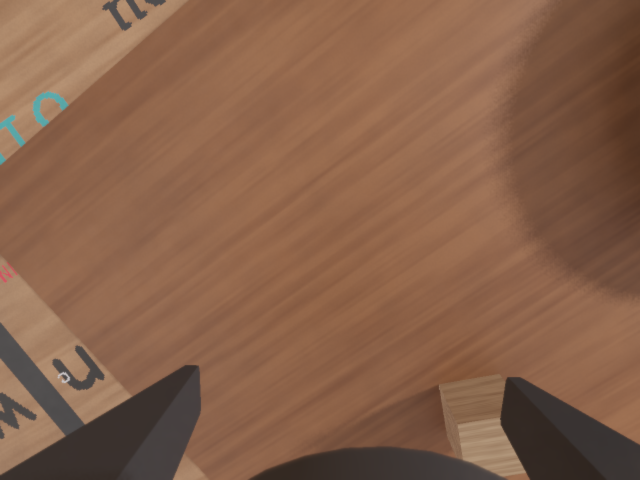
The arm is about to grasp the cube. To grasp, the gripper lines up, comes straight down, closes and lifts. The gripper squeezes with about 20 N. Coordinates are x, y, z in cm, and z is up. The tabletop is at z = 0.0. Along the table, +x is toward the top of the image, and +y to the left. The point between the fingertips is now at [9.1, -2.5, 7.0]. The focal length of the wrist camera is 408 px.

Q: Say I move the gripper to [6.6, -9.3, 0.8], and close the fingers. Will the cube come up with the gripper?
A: No

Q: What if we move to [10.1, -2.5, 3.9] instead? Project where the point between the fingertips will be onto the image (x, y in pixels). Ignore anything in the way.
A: [347, 323]
